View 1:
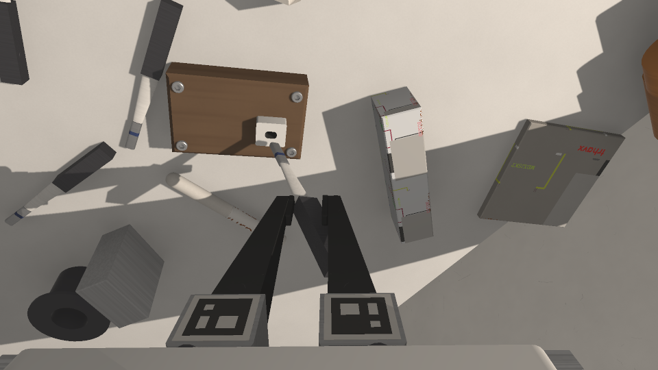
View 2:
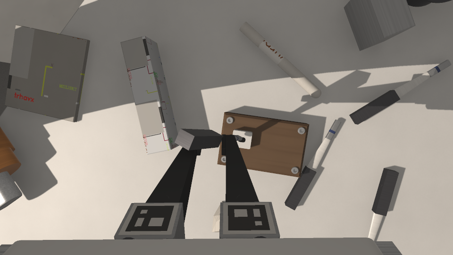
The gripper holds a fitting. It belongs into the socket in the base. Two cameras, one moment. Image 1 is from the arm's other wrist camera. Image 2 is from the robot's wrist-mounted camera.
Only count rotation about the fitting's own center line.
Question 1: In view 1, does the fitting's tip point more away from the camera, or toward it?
Away

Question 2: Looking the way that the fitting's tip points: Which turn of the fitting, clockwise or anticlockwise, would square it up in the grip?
Anticlockwise

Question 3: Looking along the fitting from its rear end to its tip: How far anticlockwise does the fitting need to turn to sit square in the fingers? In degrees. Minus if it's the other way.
+25.9
